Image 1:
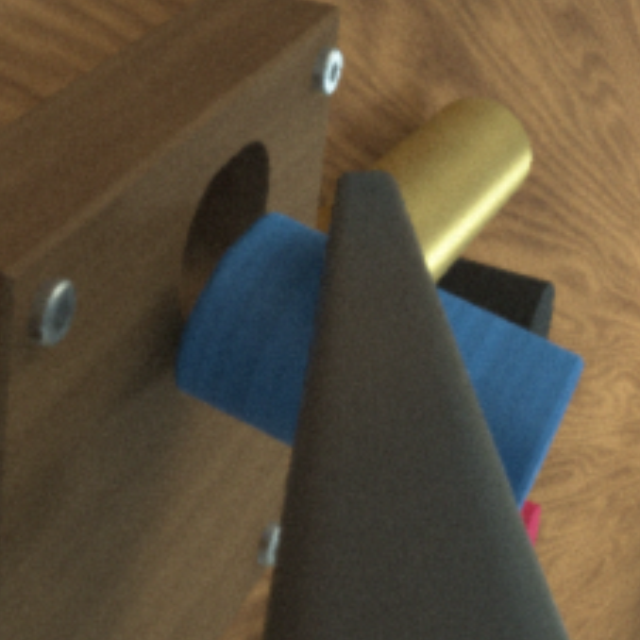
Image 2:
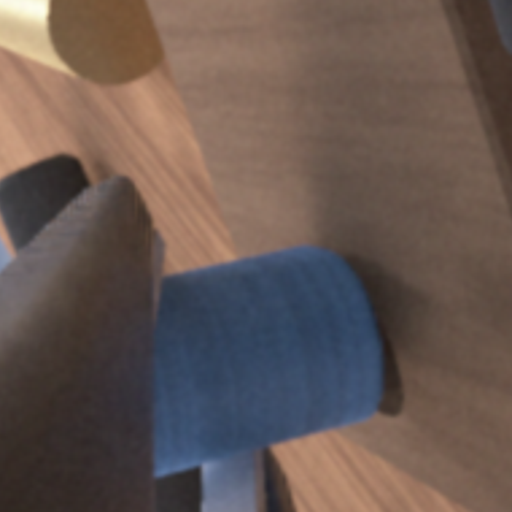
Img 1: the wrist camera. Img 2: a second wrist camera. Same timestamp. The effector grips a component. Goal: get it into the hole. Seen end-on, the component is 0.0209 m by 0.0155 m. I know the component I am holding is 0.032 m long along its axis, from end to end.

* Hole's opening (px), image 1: (226, 231)
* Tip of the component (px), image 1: (224, 296)
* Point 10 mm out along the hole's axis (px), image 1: (322, 258)
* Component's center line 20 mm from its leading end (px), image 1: (417, 391)
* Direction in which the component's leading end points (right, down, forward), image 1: [-0.89, -0.39, 0.25]
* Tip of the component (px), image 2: (337, 328)
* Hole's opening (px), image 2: (346, 333)
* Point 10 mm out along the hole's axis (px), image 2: (256, 375)
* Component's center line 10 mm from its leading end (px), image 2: (236, 353)
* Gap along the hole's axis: 3.0 mm
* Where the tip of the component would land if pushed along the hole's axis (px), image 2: (365, 315)
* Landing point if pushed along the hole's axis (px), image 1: (195, 287)
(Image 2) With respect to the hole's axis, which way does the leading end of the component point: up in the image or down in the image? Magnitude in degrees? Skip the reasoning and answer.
11° down
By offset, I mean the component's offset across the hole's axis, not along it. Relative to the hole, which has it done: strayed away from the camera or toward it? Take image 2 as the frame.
toward
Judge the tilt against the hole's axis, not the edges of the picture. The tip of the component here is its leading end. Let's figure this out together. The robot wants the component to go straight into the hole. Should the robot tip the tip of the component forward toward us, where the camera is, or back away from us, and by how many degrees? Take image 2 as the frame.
Forward toward us, 4 degrees.
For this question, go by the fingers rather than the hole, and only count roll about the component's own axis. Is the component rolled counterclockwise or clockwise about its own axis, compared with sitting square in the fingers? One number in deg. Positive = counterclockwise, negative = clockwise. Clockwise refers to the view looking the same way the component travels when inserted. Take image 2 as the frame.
1
